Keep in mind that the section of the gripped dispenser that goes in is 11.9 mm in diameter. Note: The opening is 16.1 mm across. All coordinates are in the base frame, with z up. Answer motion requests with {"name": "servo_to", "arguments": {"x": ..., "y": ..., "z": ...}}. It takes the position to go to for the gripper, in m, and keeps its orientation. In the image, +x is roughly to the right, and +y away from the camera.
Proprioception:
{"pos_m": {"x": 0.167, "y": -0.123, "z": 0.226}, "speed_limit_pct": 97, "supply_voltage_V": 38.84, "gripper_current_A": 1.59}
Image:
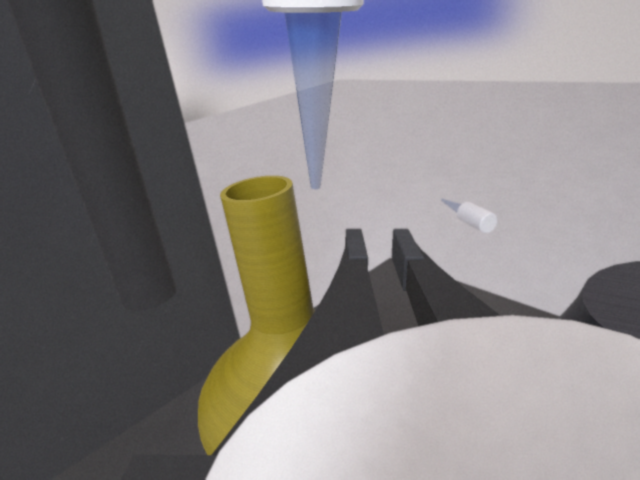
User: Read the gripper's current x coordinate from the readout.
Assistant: 0.167 m

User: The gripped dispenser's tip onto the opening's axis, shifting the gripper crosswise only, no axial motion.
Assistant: {"name": "servo_to", "arguments": {"x": 0.152, "y": -0.115, "z": 0.226}}

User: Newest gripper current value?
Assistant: 1.59 A

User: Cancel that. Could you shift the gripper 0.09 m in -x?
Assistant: {"name": "servo_to", "arguments": {"x": 0.077, "y": -0.123, "z": 0.226}}
